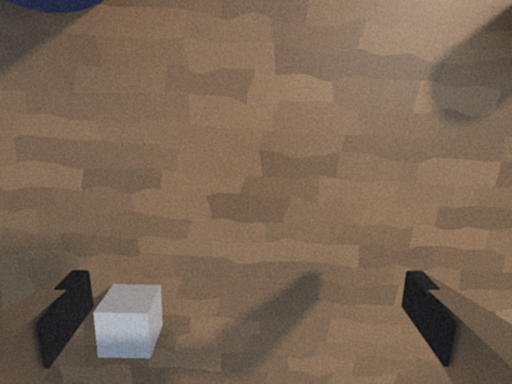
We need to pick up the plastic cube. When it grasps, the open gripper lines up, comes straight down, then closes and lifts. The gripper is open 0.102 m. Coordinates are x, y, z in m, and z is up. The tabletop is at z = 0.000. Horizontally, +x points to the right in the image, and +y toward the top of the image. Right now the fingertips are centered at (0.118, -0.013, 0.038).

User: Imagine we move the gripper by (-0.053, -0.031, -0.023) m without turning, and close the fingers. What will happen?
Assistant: It's held firmly, and lifts cleanly.

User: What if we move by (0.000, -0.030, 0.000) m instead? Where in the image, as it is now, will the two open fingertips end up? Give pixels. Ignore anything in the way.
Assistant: (103, 364) and (393, 363)

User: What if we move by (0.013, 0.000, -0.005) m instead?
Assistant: (138, 279) and (434, 279)
